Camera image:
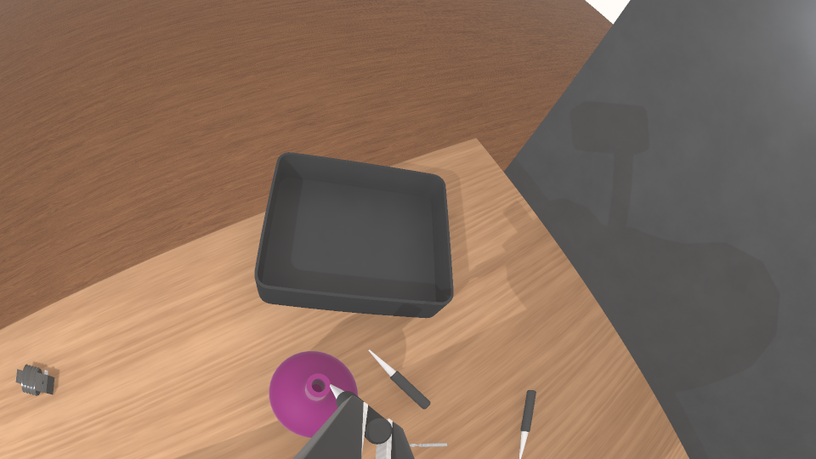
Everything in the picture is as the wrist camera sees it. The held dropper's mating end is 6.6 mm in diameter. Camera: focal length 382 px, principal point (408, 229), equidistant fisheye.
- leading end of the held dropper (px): (330, 385)
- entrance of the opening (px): (318, 385)
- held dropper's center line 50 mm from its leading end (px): (361, 415)
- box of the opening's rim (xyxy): [311, 378, 325, 392]
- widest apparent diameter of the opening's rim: 14 px
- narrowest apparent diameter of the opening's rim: 13 px
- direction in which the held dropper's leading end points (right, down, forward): [-0.41, 0.16, 0.90]
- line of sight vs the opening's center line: 6°
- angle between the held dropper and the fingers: 36°
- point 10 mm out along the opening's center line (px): (319, 383)
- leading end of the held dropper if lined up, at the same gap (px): (319, 383)
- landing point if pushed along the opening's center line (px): (329, 387)
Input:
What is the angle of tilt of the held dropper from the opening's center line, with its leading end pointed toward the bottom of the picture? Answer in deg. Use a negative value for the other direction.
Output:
-18
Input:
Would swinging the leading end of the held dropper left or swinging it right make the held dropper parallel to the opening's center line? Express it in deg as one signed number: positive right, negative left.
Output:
9
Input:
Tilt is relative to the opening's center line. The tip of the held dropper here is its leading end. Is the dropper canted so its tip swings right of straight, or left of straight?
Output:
Left
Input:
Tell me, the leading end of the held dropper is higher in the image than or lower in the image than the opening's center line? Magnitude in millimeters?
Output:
lower, 0.7 mm
